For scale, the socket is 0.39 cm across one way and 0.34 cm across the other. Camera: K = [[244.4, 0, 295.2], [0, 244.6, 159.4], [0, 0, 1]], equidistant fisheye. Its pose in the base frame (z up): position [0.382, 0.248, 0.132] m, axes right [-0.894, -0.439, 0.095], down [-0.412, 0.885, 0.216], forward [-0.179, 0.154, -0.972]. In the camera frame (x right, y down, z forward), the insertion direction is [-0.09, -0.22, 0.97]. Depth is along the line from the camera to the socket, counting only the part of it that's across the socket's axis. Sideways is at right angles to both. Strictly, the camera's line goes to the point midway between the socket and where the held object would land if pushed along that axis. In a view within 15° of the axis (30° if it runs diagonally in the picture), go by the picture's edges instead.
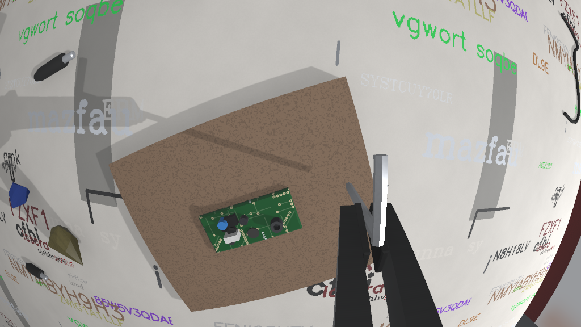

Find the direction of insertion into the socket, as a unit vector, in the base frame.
[0.00, 0.00, -1.00]

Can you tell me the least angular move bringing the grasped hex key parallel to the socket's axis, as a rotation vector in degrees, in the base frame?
[0, -12, 0]

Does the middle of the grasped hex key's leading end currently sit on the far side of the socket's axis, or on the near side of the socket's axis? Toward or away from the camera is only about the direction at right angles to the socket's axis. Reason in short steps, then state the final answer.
Leading end at (348, 185), socket at (276, 227)
Gap along the axis ≈ 1.4 mm
Pushed straight in, it lands at (347, 184)
Its miss has a component of 13.5 px to the near side
Scale that way ≈ 1.77 px/mm
Offset = 13.5 / 1.77 = 7.6 mm
=> Near side

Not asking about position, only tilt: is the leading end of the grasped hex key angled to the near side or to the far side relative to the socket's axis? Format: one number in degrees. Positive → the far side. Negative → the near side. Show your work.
Leading end at (348, 185)
50 mm back along its center line: (368, 221)
If it were straight, that would be at (393, 233)
The difference has a component of 19.5 px to the near side
At about 2.55 px/mm, that's 19.5 / 2.55 = 7.6 mm
Its back end leans asin(7.6 / 50) = 9° that way, so its leading end points to the far side
=> 9

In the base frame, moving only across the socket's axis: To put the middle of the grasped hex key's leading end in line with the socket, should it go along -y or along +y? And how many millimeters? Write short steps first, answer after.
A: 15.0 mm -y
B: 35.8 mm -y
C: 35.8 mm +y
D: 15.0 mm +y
Move right ≈ -42.0 mm, along [-0.68, -0.73, 0.00]
Move to the far side ≈ 7.6 mm, along [-0.73, 0.68, 0.00]
y: -42.0 × -0.73 + 7.6 × 0.68 = 35.8 mm
=> C

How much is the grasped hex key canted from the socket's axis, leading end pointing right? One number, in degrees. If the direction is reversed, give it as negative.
7

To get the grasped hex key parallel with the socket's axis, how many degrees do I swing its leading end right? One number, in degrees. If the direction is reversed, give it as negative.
-7

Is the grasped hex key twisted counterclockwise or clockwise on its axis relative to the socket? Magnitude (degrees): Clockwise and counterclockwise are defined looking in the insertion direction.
Hard to tell from this view: somewhere between 40° clockwise and 3° clockwise. I'd look again from closer, or from another side.

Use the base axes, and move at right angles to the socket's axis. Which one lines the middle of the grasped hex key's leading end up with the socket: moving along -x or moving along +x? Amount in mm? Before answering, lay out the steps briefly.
Move right ≈ -42.0 mm, along [-0.68, -0.73, 0.00]
Move to the far side ≈ 7.6 mm, along [-0.73, 0.68, 0.00]
x: -42.0 × -0.68 + 7.6 × -0.73 = 23.0 mm
=> +x, 23.0 mm

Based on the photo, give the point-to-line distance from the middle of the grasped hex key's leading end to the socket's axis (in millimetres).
42.7 mm
